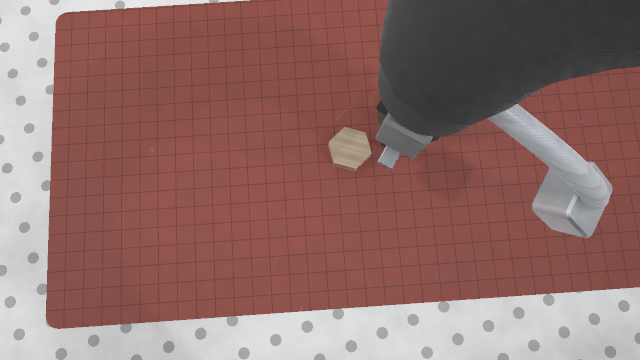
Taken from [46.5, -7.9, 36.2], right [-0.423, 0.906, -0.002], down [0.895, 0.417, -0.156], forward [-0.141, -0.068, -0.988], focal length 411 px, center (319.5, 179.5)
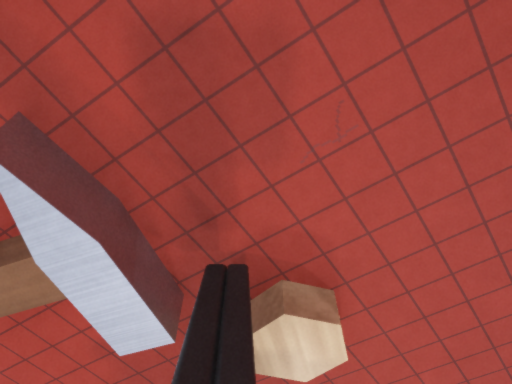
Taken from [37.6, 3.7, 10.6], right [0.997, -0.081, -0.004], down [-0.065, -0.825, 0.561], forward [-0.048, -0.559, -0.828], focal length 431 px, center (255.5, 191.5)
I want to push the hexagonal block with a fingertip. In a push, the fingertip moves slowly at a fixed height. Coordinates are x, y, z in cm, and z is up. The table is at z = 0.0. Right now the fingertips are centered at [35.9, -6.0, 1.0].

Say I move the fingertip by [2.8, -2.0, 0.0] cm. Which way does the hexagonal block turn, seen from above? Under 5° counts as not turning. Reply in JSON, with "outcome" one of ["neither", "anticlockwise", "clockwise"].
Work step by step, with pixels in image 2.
The push goes from [228, 279] to [318, 316].
In image 2, it goes mostly right.
The center of mass is at [294, 332]. Projected to the push's height, it's at [295, 339].
The push's line passes above the center of mass.
Pushing right, above the center of mass, turns it clockwise.
Answer: {"outcome": "clockwise"}

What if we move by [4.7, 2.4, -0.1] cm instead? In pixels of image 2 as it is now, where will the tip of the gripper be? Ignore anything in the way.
[387, 204]

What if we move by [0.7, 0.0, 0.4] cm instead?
[250, 288]
